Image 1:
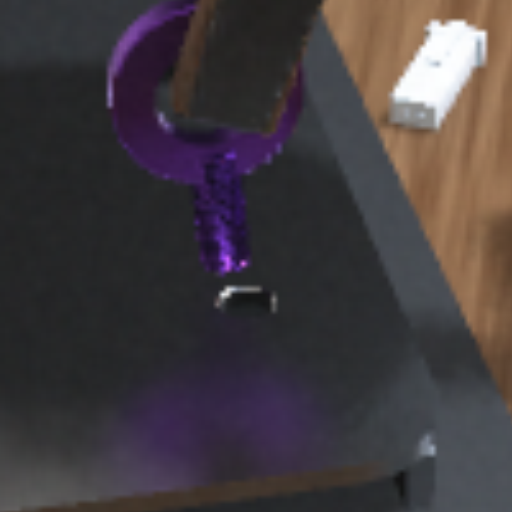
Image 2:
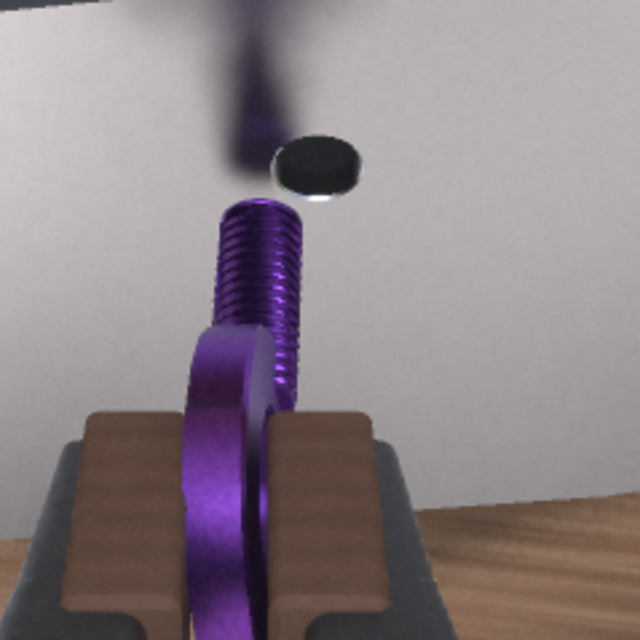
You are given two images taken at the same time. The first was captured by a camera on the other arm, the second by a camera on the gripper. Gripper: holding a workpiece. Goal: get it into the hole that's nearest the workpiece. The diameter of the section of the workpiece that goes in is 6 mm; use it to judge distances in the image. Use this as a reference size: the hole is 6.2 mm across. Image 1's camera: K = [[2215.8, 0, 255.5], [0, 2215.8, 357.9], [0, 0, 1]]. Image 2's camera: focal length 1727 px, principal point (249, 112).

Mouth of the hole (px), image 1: (246, 302)
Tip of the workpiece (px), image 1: (225, 260)
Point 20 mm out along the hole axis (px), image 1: (243, 152)
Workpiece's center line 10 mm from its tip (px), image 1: (217, 185)
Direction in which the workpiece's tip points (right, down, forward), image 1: [0.09, 0.83, 0.55]
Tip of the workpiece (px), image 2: (261, 222)
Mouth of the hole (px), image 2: (317, 168)
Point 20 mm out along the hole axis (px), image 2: (326, 398)
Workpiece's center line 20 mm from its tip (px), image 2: (247, 474)
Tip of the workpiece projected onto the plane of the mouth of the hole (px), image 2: (261, 189)
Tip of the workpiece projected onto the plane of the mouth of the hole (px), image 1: (226, 283)

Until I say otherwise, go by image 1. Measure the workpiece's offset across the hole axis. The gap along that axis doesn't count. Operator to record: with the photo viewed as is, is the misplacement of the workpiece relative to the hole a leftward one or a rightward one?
Leftward

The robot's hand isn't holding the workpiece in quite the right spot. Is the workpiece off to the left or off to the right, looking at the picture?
It's off to the left.

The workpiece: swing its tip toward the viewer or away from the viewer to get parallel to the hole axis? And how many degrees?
2.6 deg away

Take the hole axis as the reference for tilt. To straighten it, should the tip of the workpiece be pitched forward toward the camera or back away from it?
The tip should be pitched back away from the camera.

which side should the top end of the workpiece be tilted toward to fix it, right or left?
right

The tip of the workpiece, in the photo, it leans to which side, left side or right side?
right

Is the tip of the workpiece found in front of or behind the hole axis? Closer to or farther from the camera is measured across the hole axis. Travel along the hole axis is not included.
Behind

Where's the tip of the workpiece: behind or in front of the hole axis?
Behind

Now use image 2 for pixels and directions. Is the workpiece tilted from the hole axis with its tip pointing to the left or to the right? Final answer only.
Right

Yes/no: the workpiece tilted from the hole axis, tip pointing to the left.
No
